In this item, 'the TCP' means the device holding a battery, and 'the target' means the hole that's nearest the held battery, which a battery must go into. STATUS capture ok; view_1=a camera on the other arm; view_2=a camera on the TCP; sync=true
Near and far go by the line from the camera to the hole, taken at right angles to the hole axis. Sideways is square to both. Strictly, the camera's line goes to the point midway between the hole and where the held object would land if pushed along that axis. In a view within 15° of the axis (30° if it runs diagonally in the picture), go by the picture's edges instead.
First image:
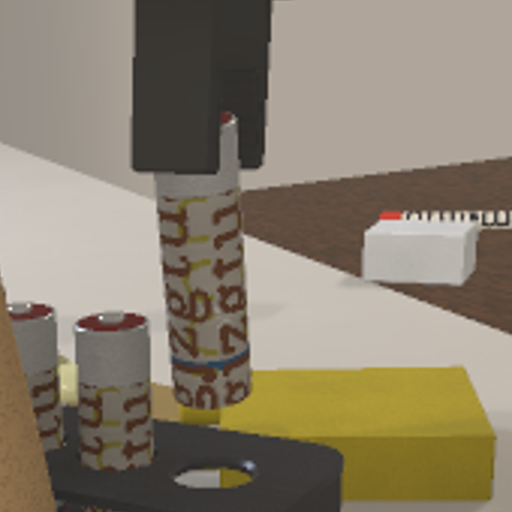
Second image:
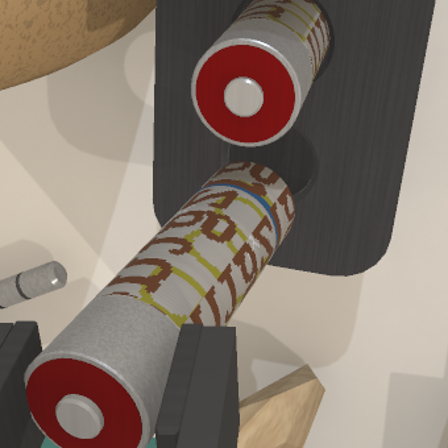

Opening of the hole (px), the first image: (213, 471)
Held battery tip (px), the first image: (212, 393)
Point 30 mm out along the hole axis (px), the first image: (211, 316)
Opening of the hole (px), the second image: (269, 164)
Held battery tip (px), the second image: (250, 204)
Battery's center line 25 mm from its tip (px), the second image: (184, 286)
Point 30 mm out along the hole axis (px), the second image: (229, 250)
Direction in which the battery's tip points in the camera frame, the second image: [0.30, -0.45, 0.84]
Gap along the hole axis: 15.5 mm
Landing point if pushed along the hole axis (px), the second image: (269, 164)
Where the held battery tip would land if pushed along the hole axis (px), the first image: (213, 471)

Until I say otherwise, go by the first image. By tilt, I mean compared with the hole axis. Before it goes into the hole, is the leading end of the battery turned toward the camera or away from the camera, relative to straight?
away

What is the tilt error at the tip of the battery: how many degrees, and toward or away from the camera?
7.2° away from the camera

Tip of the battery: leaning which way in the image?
Right
